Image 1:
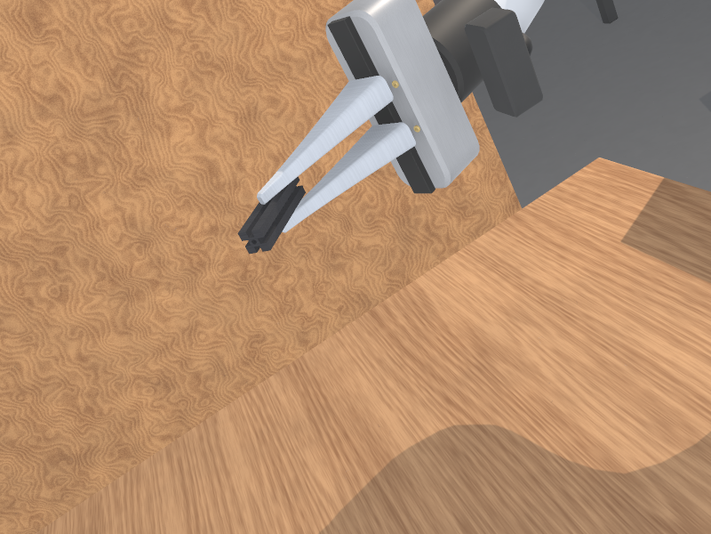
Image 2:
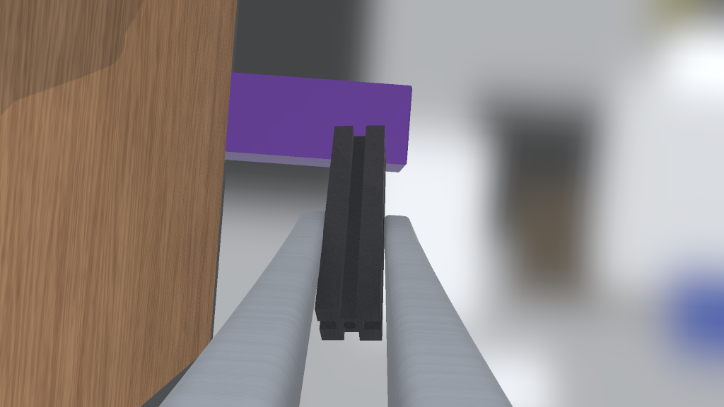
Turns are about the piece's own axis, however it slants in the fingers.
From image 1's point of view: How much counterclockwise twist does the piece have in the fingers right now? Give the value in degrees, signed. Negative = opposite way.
-6
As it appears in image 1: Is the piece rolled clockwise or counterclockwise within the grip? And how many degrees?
6° clockwise
